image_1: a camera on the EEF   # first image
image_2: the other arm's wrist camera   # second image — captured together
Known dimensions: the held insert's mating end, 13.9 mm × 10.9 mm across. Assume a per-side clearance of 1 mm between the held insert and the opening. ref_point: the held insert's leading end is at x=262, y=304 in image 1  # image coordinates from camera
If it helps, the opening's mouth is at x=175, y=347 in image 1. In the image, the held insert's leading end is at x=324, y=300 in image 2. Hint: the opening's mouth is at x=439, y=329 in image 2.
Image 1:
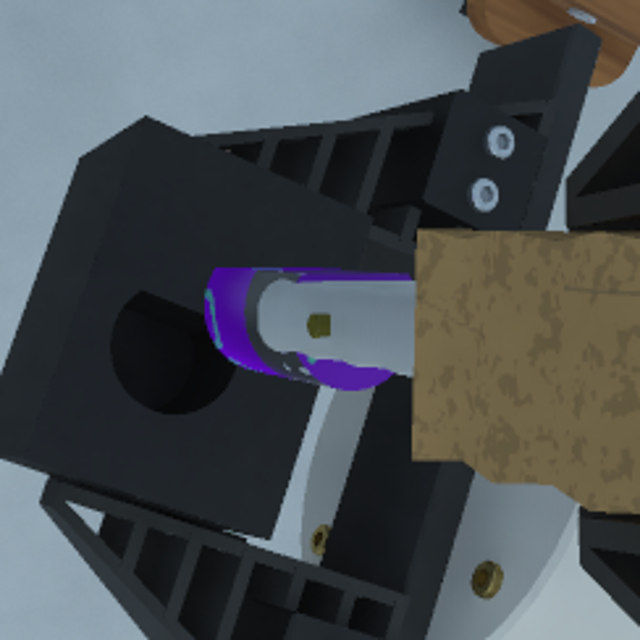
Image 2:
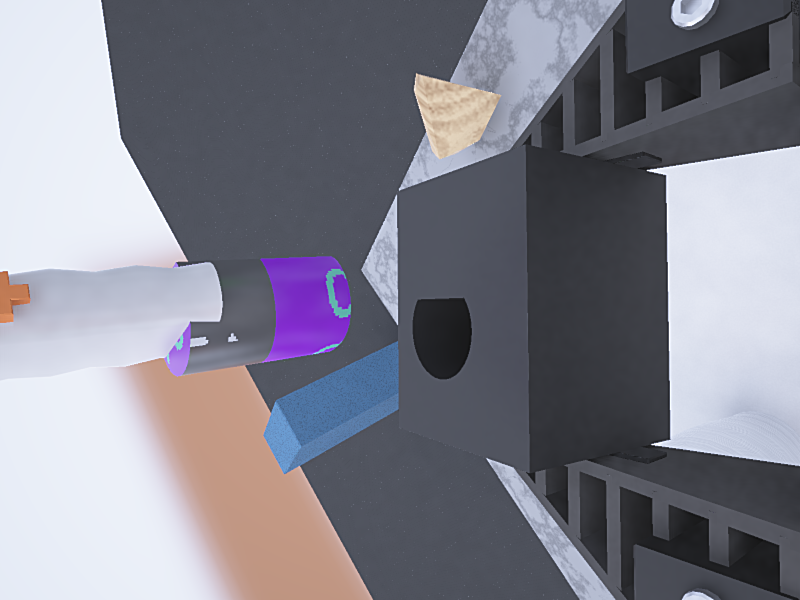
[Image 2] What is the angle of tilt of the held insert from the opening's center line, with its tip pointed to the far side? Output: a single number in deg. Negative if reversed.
+6

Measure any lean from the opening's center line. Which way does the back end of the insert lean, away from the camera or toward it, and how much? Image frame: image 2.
Toward the camera, 6 degrees.

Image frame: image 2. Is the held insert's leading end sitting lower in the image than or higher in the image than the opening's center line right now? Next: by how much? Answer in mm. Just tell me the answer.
4.5 mm higher

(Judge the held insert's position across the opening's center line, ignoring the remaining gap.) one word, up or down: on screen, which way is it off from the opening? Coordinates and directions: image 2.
up

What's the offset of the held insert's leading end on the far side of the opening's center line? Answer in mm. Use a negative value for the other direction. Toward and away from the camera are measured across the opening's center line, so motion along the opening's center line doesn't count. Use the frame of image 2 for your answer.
-1.5

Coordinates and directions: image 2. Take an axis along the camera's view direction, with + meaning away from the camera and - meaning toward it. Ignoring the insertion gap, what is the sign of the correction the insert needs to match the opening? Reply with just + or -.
+

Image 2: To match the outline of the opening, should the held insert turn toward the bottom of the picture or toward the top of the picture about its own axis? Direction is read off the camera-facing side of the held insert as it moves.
Down

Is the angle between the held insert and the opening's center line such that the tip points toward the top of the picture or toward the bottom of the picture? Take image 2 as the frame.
Up
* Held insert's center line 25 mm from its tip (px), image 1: x=382, y=320
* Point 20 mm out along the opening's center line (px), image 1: x=235, y=340
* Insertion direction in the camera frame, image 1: [-0.42, 0.04, 0.91]
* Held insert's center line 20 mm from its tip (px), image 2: x=171, y=315
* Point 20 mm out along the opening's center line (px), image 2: x=324, y=333
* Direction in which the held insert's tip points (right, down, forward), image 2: [0.78, -0.08, 0.62]
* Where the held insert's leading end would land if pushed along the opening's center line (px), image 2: x=444, y=300
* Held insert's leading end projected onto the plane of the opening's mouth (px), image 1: x=198, y=316

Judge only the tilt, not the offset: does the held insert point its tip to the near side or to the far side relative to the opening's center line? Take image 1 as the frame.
Near side

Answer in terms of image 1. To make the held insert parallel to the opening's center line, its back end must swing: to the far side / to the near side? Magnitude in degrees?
3° to the near side
